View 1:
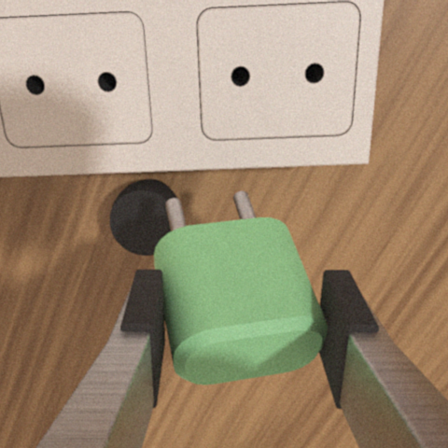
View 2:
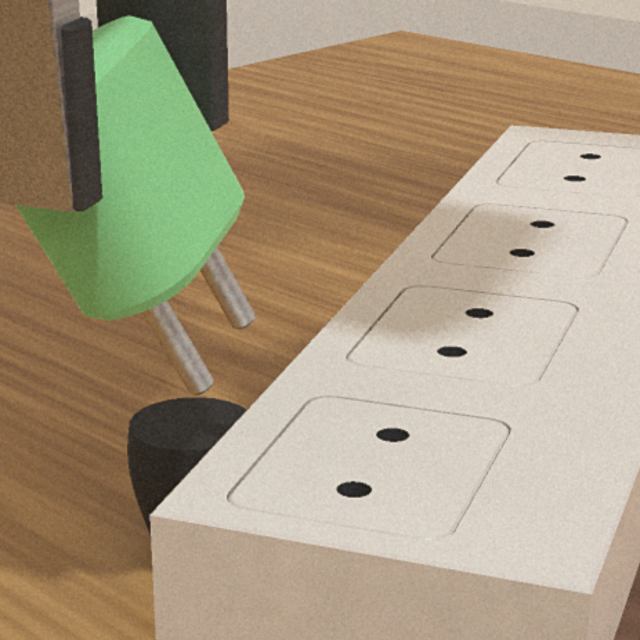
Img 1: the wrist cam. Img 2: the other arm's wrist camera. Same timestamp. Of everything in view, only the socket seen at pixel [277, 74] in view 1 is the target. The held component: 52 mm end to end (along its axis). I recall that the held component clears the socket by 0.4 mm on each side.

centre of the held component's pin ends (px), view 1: (206, 199)
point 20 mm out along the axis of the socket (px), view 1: (286, 85)
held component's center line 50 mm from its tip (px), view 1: (251, 351)
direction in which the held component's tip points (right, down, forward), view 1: [-0.20, -0.76, 0.62]
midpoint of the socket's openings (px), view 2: (374, 461)
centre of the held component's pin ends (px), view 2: (224, 355)
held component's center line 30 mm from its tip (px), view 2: (132, 196)
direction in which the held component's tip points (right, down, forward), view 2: [0.48, 0.76, 0.45]
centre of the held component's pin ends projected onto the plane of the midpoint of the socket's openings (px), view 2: (225, 382)
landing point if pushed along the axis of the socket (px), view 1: (207, 194)

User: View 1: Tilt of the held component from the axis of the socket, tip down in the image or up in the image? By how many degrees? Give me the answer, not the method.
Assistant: up, 24°

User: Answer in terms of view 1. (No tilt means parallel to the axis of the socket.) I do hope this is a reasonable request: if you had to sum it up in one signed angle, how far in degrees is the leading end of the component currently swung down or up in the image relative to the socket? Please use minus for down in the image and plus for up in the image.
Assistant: +24°

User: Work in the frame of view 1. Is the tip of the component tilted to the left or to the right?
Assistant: The tip is tilted to the left.

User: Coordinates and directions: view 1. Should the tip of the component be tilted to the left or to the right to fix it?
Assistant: The tip should be tilted to the right.

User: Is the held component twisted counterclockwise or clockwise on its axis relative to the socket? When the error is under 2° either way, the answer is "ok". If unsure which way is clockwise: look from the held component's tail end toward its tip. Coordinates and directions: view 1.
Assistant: clockwise

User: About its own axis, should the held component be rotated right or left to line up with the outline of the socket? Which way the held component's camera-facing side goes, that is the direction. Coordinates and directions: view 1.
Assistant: left

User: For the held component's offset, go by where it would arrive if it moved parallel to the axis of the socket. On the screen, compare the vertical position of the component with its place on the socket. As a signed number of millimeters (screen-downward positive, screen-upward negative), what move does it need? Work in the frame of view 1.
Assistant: -32 mm

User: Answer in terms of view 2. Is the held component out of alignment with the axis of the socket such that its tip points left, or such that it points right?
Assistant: right

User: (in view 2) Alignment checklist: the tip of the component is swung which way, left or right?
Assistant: right
